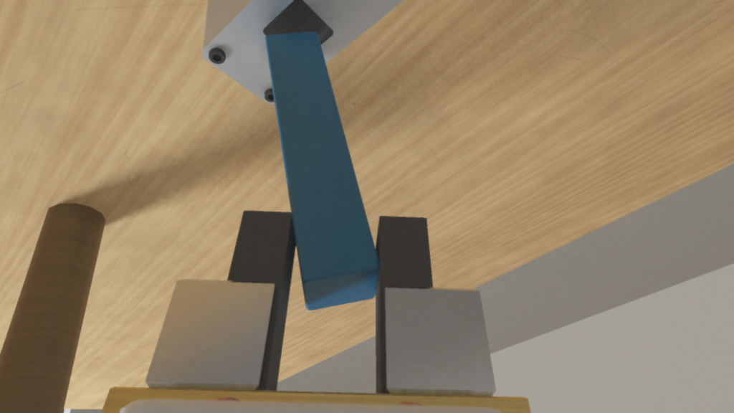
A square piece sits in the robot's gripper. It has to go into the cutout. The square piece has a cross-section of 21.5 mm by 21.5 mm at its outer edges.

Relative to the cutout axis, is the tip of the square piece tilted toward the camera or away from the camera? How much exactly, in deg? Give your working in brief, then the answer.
If it were straight, the square piece would be seen about 35° from end-on
It's seen about 36° from end-on
Its back end leans 36 - 35 = 1° away from the camera, so its tip points toward the camera
Answer: Toward, 1°

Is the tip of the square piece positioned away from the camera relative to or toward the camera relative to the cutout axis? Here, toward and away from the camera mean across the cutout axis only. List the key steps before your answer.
Tip at x=293, y=55, cutout at x=298, y=32
Gap along the axis ≈ 6.0 mm
Pushed straight in, it lands at x=292, y=46
Its miss has a component of 14.2 px away from the camera
Scale that way ≈ 2.12 px/mm
Offset = 14.2 / 2.12 = 6.7 mm
Answer: Away

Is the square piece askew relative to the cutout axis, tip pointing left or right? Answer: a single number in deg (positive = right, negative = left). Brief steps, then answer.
Tip at x=293, y=55
50 mm back along its center line: x=311, y=140
If it were straight, that would be at x=301, y=140
The difference has a component of 9.4 px right
At about 2.81 px/mm, that's 9.4 / 2.81 = 3.3 mm
Its back end leans asin(3.3 / 50) = 4° that way, so its tip points left
Answer: -4

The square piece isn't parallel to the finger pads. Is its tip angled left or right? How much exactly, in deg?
Left, 14°

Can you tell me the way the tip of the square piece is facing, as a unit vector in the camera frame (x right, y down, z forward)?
[-0.22, -0.81, 0.55]

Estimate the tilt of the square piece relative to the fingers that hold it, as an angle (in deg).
14°

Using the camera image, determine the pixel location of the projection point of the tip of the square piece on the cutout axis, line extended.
x=299, y=40
